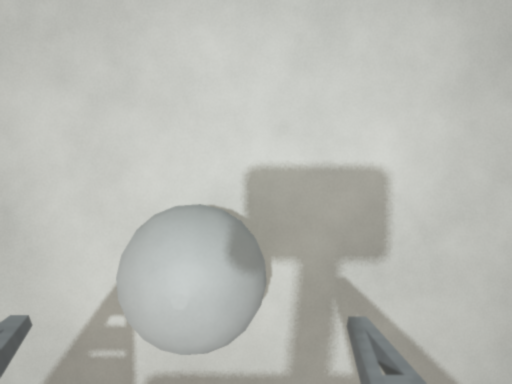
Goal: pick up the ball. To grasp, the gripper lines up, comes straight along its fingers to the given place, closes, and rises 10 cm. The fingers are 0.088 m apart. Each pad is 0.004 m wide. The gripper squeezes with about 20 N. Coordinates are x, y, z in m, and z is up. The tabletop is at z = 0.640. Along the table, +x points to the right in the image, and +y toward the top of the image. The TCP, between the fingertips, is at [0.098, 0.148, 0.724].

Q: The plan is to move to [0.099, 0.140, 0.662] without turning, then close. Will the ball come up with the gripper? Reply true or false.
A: true
